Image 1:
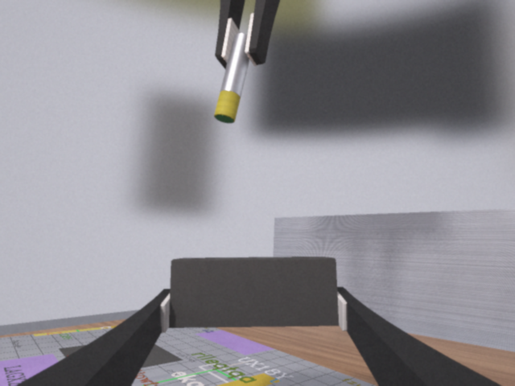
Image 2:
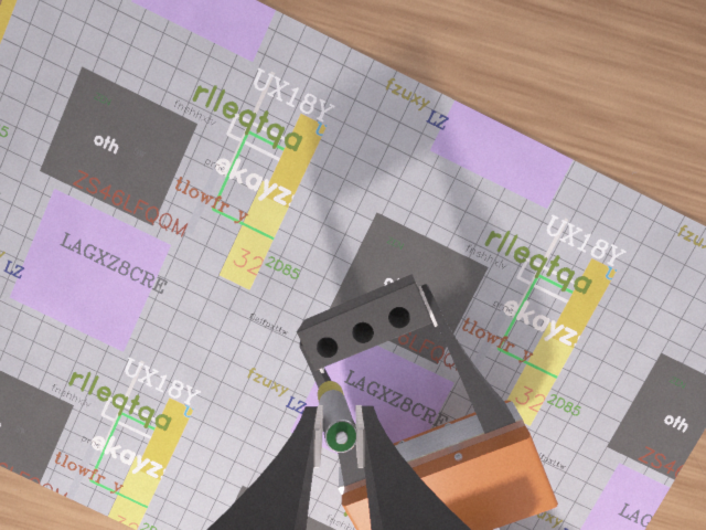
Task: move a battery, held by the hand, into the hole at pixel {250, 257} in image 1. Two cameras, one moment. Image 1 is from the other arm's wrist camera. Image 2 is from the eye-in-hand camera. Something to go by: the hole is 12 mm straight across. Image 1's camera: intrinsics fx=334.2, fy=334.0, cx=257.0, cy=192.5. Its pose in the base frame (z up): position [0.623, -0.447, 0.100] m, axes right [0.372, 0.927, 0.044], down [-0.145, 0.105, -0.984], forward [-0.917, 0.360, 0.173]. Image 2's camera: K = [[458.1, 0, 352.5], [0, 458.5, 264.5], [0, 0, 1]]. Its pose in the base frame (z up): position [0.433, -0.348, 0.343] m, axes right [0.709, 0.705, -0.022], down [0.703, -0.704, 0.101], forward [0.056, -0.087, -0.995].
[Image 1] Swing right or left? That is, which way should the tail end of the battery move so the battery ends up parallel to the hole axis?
left
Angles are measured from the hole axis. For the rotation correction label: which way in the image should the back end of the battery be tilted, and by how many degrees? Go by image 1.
Left, 12.7°
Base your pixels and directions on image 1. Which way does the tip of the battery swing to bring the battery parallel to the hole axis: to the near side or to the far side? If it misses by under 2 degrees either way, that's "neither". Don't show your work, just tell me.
neither
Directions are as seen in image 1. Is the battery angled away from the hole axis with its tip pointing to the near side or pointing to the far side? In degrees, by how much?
0.0 degrees
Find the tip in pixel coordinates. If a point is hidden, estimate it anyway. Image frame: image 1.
(224,119)
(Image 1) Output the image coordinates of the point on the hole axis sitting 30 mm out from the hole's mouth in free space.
(249,193)
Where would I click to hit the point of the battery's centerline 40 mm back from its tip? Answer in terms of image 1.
(242,46)
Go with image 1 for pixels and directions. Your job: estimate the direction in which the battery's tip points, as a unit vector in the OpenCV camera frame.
[-0.21, 0.96, -0.17]
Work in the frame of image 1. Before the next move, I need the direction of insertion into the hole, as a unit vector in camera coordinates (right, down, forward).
[0.01, 0.99, -0.16]
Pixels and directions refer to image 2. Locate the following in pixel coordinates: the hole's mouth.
(362,332)
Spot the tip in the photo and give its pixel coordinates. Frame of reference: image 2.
(330,393)
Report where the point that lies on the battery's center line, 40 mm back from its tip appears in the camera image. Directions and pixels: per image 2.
(340,431)
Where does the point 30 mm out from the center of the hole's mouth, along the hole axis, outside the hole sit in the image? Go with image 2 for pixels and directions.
(360,349)
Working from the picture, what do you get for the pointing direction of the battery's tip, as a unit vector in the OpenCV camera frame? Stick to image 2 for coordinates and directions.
[-0.13, -0.03, 0.99]
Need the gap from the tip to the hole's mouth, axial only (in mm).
66.4 mm
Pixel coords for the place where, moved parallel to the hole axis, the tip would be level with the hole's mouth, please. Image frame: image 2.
(344,344)
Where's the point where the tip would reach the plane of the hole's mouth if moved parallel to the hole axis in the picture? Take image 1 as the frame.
(223,258)
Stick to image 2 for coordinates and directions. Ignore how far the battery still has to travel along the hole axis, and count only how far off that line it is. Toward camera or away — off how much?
8.8 mm away from the camera.
